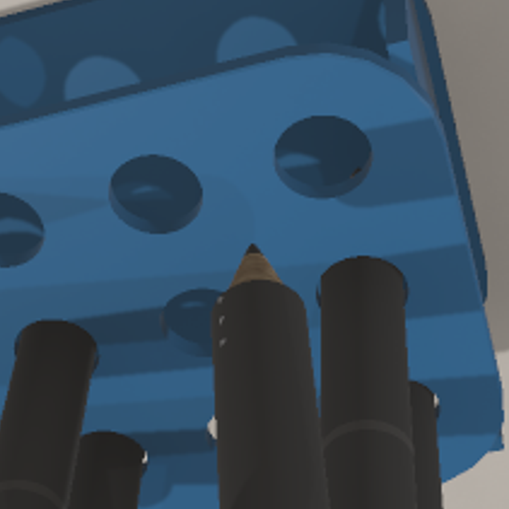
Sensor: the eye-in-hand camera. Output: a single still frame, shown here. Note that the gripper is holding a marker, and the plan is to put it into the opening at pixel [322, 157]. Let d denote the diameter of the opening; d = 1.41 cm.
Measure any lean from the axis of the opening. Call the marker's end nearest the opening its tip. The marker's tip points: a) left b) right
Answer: a

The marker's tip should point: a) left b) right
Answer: b

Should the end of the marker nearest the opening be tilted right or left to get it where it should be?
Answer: right

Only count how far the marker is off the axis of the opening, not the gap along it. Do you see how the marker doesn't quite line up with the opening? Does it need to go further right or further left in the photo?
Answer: It needs to go further right.

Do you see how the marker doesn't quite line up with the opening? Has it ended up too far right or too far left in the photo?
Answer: It's ended up too far left.

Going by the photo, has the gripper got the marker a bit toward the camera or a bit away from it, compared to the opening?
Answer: A bit away from the camera, 5.7 mm.
